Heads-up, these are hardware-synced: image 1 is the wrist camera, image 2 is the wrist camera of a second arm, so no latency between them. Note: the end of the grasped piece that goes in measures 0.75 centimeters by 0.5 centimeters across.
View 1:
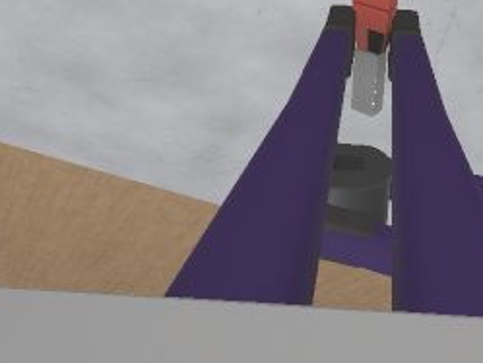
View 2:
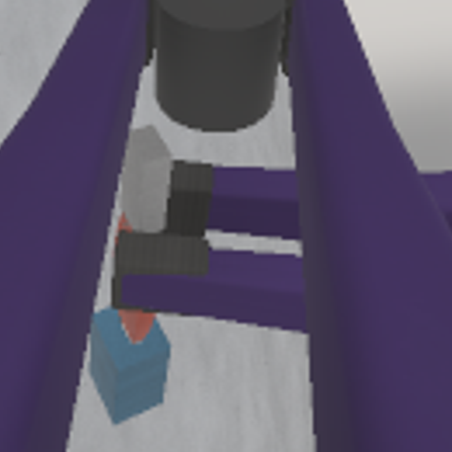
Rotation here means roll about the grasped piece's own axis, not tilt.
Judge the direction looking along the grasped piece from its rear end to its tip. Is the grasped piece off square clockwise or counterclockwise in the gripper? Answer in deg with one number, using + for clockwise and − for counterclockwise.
30.9
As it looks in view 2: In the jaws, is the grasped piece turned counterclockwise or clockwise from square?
Counterclockwise
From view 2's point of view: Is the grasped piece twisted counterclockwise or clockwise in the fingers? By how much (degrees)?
Counterclockwise, 30.9°
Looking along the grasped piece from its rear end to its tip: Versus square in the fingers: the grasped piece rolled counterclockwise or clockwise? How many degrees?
Clockwise, 30.9°
